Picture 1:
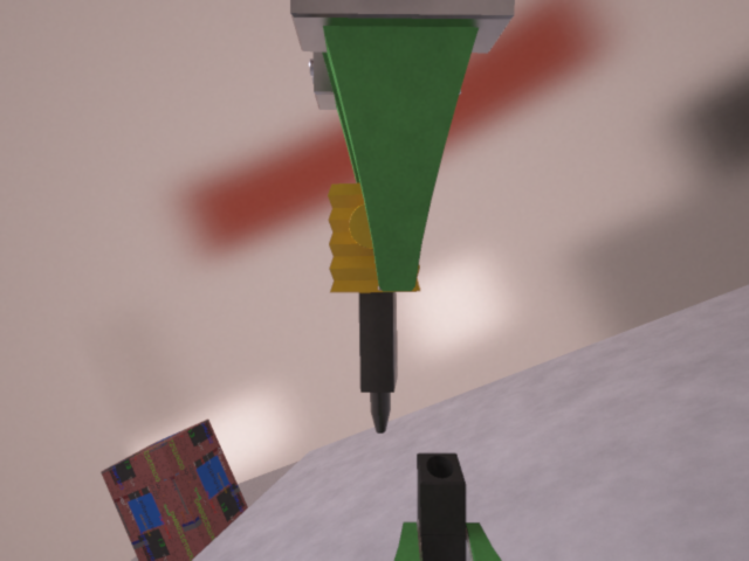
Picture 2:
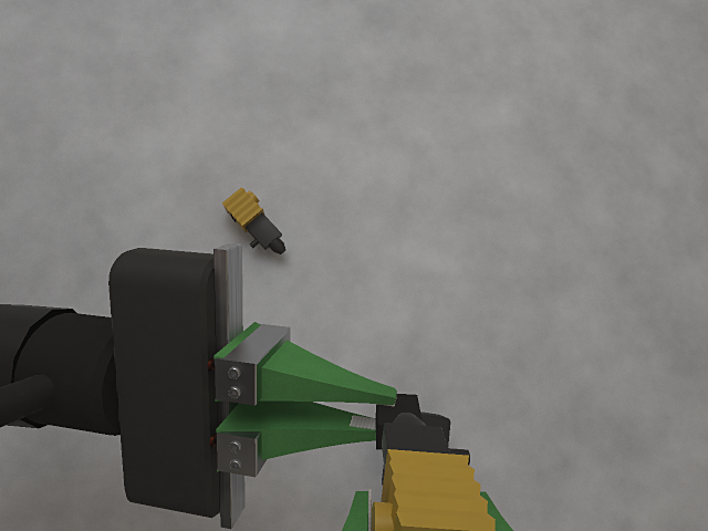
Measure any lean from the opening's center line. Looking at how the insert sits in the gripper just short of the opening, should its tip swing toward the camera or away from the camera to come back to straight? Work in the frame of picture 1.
Its tip should swing 3° away from the camera.
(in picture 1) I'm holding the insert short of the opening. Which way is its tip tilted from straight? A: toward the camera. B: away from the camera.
A
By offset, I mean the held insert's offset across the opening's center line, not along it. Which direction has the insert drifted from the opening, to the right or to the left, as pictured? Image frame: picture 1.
It has drifted to the left.
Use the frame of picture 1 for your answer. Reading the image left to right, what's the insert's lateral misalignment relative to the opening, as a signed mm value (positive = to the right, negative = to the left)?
-14.7 mm
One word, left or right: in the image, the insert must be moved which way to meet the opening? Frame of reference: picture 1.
right
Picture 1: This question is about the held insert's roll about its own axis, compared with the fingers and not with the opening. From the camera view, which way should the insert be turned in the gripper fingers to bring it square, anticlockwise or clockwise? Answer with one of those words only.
anticlockwise
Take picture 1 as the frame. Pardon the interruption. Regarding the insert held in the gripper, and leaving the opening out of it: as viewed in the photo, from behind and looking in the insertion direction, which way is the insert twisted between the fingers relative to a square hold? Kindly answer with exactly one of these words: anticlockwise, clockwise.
clockwise
